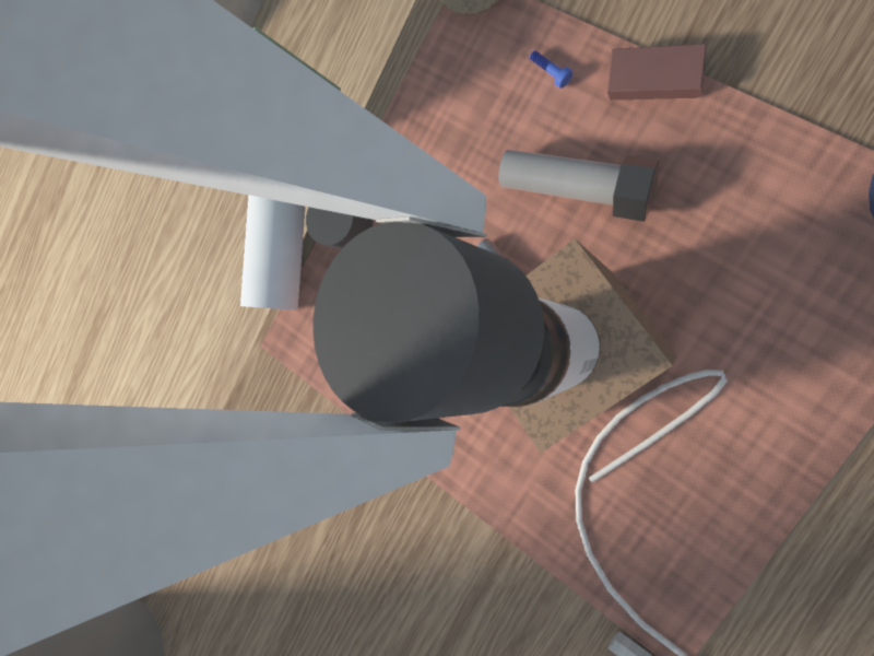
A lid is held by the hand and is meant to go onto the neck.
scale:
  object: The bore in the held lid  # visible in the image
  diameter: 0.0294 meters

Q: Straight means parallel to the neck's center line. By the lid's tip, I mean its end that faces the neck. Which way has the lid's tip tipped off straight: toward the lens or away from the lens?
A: Toward the lens, by 9°.

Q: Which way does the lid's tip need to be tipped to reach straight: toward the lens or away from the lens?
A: Away from the lens, by 9°.

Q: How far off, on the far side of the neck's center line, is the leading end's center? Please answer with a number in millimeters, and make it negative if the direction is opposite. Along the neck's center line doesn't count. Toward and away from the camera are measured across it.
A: -4

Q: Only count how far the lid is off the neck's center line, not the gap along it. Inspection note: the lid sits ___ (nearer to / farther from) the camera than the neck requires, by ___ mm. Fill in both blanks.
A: Nearer to, 4 mm
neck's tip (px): x=497, y=351
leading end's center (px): x=466, y=331
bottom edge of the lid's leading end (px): x=466, y=414
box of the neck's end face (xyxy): [448, 298, 550, 404]
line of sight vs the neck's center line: 16°
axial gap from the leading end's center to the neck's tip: 35 mm
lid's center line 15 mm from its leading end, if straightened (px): x=440, y=331
